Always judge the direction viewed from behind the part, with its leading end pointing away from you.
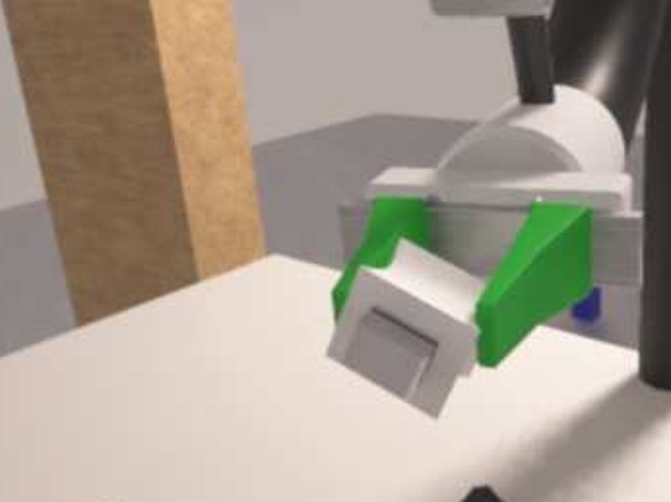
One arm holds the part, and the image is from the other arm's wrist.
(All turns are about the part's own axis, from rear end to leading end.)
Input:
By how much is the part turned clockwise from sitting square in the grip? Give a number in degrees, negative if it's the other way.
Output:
-25.2
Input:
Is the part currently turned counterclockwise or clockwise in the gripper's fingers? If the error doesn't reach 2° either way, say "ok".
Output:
Counterclockwise
